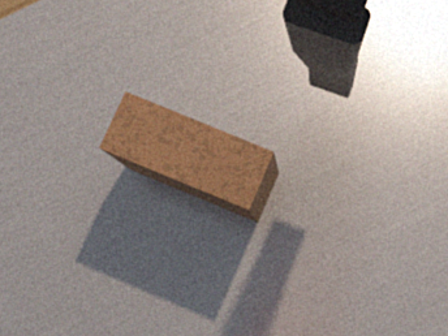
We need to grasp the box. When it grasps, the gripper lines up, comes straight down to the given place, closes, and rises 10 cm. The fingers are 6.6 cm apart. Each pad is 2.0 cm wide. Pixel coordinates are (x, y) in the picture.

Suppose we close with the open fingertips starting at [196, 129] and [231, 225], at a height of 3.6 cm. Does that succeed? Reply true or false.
false
